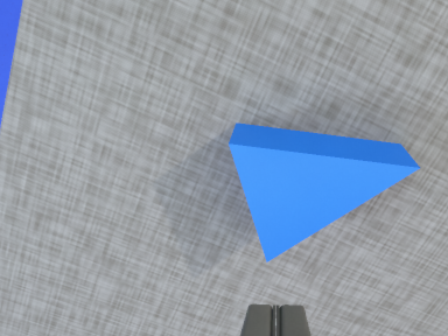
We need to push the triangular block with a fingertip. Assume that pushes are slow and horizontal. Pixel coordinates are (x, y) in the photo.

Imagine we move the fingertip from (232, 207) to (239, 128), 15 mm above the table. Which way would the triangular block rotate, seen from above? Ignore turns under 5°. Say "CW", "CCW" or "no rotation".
CW
